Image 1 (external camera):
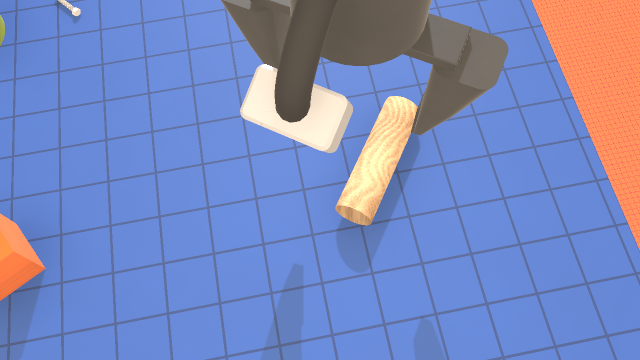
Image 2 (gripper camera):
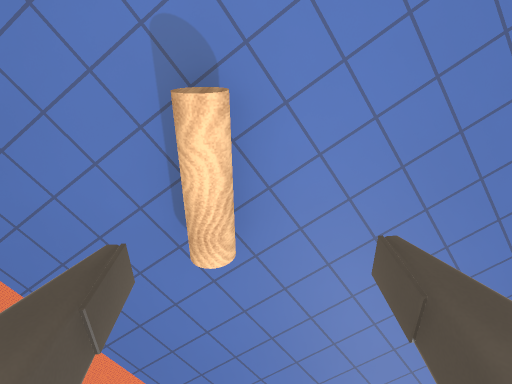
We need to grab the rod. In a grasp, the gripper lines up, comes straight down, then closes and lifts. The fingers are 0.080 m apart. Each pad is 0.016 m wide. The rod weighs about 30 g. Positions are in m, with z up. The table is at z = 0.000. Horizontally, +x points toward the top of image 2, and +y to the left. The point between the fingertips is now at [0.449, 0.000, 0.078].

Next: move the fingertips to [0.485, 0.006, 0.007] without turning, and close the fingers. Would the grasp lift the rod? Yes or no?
Yes

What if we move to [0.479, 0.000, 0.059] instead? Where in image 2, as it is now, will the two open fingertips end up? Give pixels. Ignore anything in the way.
[134, 155] and [367, 149]

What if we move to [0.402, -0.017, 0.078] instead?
[195, 356] and [396, 349]

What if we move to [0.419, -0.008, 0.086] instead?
[159, 346] and [389, 337]
